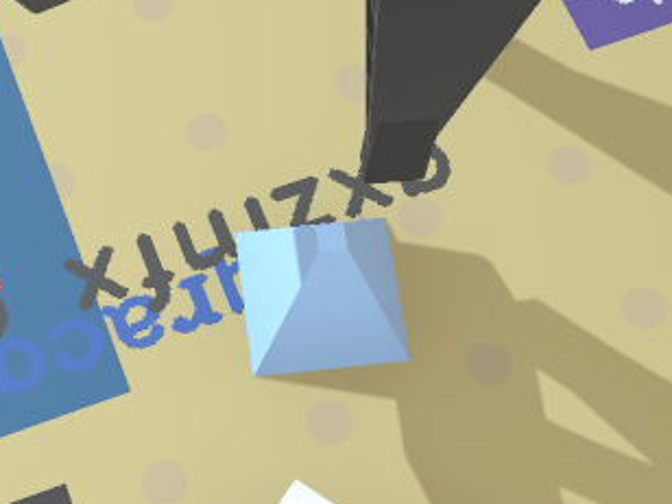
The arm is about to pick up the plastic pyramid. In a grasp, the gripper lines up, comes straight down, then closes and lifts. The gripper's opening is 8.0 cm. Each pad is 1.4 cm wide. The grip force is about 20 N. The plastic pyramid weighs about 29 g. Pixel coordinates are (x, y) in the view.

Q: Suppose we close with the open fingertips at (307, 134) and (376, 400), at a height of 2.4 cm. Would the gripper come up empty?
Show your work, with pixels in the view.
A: Way in: clear.
The fingers overlap it by 1.7 cm from their tips.
Width at the pads: 2.2 cm
Once gripped, the pads press on it about 25° from head-on.
Weight: about 29 g
Center of mass: (323, 279), 0.4 cm horizontally from the middle of where it's gripped
The pads can hold that.
Answer: No
